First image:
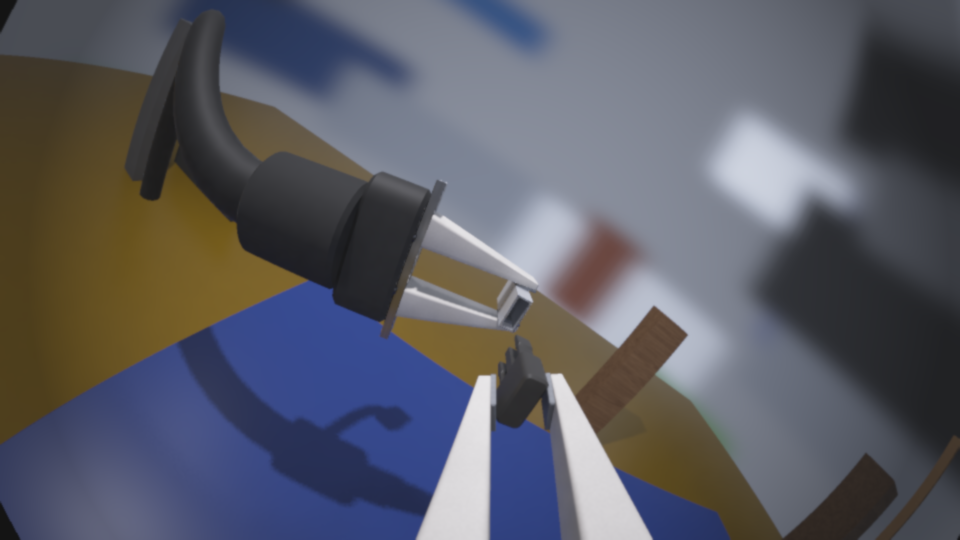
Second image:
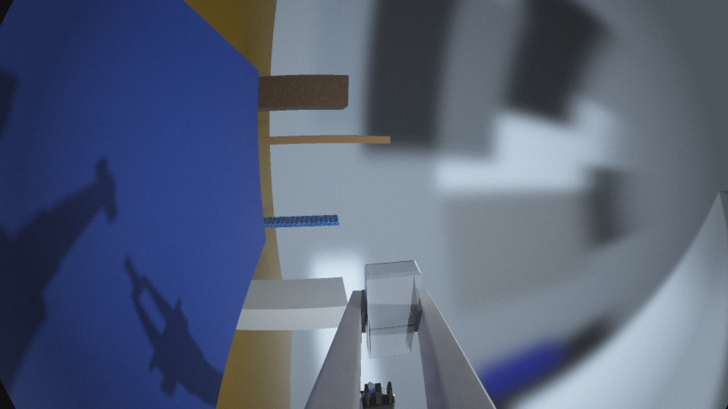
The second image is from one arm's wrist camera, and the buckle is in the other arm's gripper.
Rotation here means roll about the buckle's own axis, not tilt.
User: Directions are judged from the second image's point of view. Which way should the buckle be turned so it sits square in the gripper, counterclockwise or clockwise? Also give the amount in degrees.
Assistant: Clockwise, 29°
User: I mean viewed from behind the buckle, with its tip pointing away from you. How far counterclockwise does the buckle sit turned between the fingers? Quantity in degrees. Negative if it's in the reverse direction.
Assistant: -29
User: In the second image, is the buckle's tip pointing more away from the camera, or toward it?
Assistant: Toward
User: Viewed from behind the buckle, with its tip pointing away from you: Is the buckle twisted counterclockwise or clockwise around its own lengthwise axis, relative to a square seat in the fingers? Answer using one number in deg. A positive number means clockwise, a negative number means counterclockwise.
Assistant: +29
